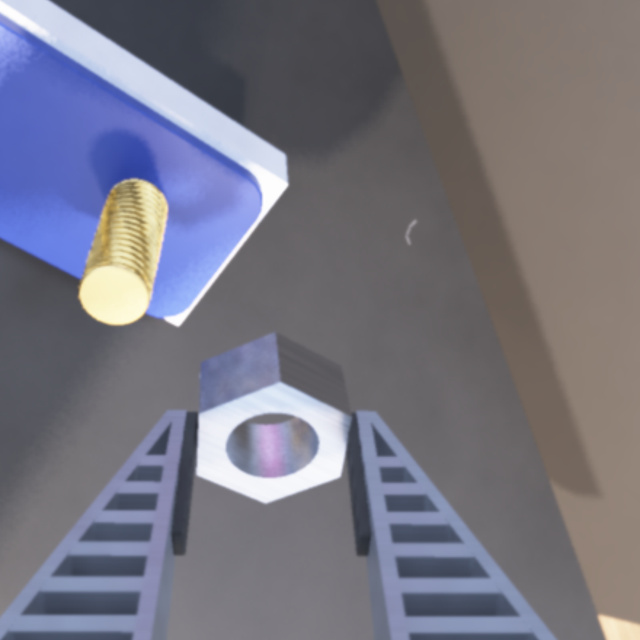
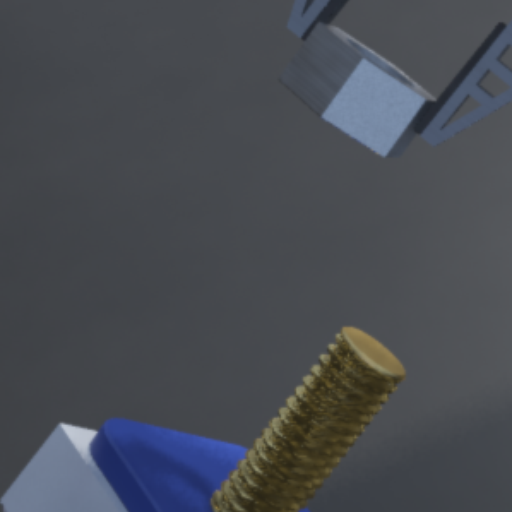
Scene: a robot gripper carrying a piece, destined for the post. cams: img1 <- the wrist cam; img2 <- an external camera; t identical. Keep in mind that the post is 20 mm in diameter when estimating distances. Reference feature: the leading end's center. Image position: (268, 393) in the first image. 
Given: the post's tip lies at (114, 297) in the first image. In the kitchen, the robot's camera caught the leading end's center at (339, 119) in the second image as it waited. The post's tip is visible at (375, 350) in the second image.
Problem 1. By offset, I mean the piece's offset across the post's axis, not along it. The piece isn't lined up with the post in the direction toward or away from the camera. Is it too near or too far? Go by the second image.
Too far
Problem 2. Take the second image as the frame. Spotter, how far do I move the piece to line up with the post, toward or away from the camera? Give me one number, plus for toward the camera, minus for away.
+4.0 mm
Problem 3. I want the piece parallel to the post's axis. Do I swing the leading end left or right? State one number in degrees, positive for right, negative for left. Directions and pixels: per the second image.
-2
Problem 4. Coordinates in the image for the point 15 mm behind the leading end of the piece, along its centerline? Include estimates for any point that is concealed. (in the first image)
(272, 440)
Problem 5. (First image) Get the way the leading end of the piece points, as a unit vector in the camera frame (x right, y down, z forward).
[-0.06, -0.61, 0.79]
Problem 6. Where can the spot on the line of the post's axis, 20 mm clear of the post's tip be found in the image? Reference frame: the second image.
(426, 285)
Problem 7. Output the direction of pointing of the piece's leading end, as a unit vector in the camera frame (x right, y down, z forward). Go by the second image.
[-0.58, 0.81, -0.02]
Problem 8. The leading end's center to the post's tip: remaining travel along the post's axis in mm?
38.4 mm
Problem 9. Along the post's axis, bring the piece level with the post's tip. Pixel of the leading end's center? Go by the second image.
(242, 244)
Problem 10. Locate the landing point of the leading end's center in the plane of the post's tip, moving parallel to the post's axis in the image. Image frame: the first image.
(266, 299)
